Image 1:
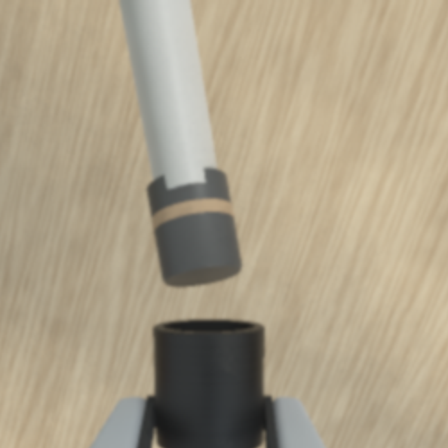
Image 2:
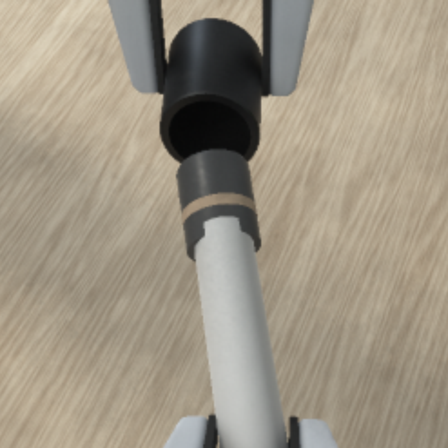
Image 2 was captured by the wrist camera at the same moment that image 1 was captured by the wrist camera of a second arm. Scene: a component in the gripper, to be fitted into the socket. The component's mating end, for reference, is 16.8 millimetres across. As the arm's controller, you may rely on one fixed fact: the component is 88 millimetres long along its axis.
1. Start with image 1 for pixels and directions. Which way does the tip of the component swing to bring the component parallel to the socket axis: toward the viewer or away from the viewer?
Away
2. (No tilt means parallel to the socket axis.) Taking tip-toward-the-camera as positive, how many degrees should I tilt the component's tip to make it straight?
-16 degrees
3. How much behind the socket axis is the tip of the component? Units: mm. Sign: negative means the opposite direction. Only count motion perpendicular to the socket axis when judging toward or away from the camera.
0.7
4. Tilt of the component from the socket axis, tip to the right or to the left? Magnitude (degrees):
Right, 10°
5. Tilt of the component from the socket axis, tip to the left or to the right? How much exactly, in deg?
Right, 10°
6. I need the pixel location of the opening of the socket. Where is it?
(208, 325)
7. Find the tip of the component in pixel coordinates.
(203, 276)
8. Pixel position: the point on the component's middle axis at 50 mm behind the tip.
(160, 35)
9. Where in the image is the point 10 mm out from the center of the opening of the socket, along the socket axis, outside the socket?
(208, 276)
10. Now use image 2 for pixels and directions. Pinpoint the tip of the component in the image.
(212, 169)
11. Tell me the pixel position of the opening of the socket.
(209, 136)
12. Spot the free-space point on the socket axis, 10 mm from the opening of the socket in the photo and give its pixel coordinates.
(207, 168)
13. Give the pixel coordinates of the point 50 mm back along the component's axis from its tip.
(244, 381)
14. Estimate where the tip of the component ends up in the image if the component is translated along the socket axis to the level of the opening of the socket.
(214, 138)
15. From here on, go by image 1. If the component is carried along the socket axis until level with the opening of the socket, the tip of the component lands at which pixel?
(203, 325)
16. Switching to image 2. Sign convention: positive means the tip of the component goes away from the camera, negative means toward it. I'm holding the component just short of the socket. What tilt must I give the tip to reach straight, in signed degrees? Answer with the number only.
15
